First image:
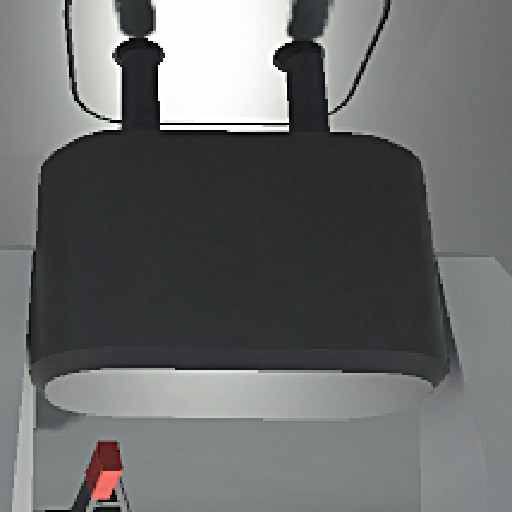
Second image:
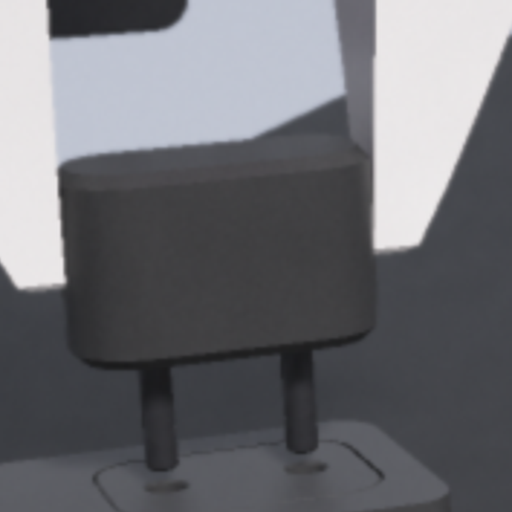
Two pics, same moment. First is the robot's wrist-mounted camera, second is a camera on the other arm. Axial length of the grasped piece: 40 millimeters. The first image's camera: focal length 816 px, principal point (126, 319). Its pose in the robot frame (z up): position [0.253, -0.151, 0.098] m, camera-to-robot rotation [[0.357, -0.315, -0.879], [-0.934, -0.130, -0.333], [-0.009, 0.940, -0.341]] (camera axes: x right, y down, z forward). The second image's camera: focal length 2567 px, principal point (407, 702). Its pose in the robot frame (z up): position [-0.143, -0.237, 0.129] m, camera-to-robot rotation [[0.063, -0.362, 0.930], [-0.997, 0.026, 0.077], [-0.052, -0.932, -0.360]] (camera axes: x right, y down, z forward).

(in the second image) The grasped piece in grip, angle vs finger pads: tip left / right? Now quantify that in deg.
0°

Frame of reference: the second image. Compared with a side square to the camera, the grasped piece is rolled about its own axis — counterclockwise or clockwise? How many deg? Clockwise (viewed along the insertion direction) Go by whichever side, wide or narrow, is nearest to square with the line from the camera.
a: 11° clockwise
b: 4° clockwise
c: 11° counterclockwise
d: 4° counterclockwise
c

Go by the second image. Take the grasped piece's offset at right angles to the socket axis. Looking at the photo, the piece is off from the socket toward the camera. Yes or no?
No

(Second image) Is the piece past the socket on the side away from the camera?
Yes

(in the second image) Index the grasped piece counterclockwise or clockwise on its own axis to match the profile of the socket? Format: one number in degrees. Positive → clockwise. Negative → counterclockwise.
-1

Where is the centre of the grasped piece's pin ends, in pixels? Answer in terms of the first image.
(222, 59)

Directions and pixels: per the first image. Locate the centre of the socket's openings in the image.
(218, 56)

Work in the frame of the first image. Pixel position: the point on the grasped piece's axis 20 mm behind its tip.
(228, 214)

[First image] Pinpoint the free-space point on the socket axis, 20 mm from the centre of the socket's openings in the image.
(224, 207)

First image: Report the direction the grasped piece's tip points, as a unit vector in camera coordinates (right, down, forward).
[0.01, -0.94, 0.34]

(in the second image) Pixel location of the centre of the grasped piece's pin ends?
(233, 459)

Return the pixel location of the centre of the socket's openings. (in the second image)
(236, 477)

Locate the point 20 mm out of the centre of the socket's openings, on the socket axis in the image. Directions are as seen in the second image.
(225, 328)

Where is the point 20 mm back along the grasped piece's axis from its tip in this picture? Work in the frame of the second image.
(221, 310)

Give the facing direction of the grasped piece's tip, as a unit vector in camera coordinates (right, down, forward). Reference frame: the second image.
[0.05, 0.93, 0.36]

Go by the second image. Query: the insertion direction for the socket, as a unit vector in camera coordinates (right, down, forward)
[0.05, 0.93, 0.36]

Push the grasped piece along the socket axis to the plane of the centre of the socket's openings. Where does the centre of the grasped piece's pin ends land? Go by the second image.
(234, 473)

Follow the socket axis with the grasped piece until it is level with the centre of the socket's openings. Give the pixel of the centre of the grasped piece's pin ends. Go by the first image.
(221, 45)

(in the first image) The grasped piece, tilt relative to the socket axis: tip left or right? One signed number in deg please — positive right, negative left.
0
